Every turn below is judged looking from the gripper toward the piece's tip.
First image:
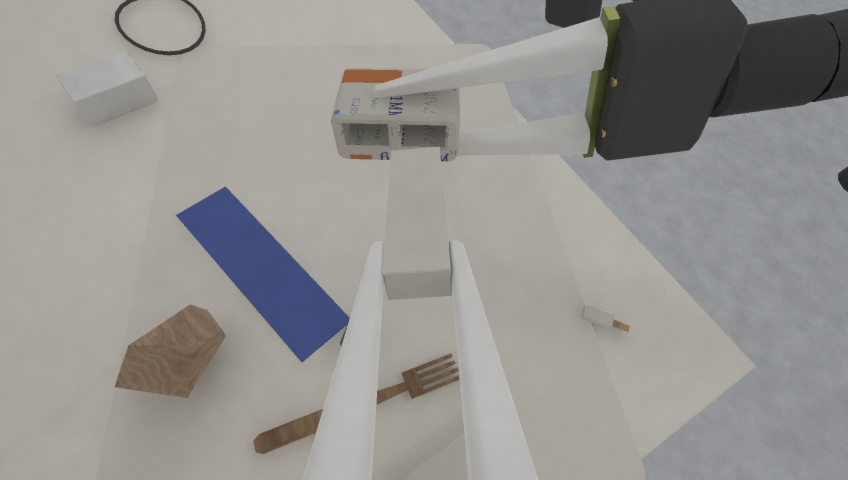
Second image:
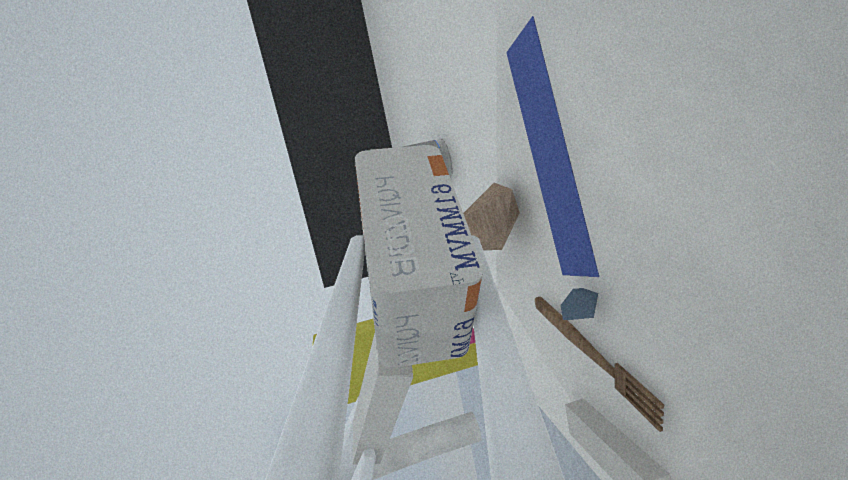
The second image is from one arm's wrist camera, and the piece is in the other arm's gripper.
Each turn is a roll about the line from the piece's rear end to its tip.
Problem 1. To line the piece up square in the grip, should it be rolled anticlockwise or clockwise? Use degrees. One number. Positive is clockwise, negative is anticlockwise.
4.9
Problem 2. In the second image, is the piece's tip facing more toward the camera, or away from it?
toward
